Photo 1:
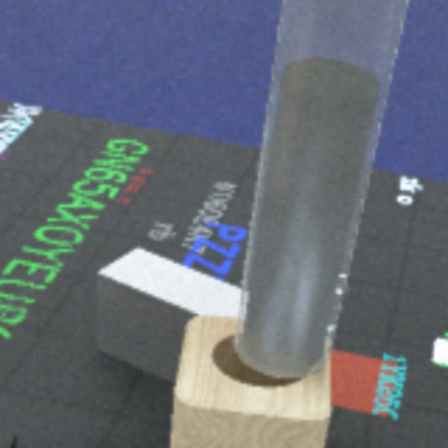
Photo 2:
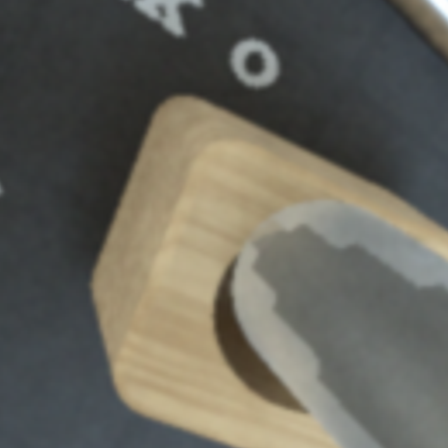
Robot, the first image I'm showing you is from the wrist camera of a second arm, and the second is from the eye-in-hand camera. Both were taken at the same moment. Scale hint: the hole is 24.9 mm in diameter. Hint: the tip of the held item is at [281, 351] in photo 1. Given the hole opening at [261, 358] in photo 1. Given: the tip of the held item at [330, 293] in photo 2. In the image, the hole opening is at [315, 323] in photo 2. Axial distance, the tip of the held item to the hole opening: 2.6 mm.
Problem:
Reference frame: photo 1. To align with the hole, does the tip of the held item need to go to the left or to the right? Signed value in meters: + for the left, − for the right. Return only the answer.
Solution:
0.005

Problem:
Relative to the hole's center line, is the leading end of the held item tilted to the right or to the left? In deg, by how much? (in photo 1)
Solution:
left, 1°

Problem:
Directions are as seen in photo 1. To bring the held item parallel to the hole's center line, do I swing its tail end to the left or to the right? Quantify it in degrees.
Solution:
left, 1°

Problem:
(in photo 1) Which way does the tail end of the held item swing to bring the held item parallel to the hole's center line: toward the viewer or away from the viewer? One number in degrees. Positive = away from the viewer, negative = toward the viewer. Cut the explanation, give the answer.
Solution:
4
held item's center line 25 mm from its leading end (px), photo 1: [297, 264]
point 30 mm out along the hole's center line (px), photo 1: [276, 249]
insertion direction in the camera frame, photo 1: [-0.09, 0.75, 0.65]
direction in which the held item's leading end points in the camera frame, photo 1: [-0.10, 0.71, 0.70]
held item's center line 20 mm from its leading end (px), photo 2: [373, 330]
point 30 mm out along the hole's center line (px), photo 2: [361, 381]
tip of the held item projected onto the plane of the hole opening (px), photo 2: [326, 289]
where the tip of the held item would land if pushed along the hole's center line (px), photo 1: [280, 360]
